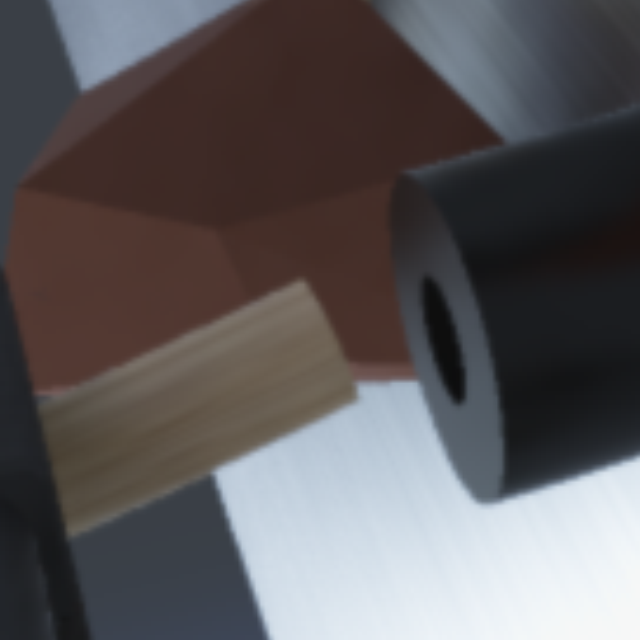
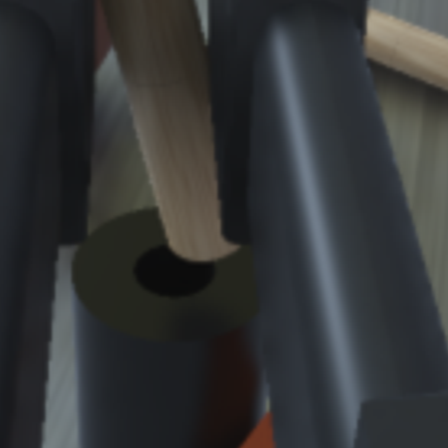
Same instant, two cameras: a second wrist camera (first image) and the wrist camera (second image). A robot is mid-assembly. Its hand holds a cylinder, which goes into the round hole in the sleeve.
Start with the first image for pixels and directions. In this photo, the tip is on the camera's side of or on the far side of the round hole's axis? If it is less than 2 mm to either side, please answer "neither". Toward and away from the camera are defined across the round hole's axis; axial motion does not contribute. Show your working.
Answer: The first image: tip at (330, 340), round hole at (443, 340)
The second image: tip at (208, 232), round hole at (174, 270)
Let g be the gap along the axis, d the offset away from the first image's camera, and s the offset downward in the first image
s ≈ -1.9 mm
In the first image it looks 6.6 mm out along the axis: 0.98 g + 0.22 d = 6.6
In the second image it looks 3.4 mm across the axis (right is positive): -0.5 d - 0.86 s = 3.4
Solving: g = 7.5 mm, d = -3.5 mm
Final answer: camera's side
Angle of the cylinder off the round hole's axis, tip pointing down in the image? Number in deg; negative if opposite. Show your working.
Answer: Tip at (330, 340)
10 mm back along its center line: (180, 413)
If it were straight, that would be at (170, 383)
The difference has a component of 31.3 px down in the image
At about 16.52 px/mm, that's 31.3 / 16.52 = 1.9 mm
Its tail end leans asin(1.9 / 10) = 11° that way, so its tip points up in the image
Final answer: -11
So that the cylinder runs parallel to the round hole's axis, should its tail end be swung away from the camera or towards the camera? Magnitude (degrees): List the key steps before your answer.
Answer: If it were straight, the cylinder would be seen about 81° from end-on
It's seen about 85° from end-on
Its tail end leans 85 - 81 = 4° away from the camera, so its tip points towards the camera
Final answer: 4 degrees towards
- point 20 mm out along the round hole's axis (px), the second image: (177, 127)
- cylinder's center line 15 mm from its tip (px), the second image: (180, 124)
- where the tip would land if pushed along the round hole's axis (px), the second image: (206, 282)
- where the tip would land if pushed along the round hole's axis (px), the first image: (447, 307)
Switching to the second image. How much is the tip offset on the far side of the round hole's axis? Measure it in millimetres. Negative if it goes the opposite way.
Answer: -1.9
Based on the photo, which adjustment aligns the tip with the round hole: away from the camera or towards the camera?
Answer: away
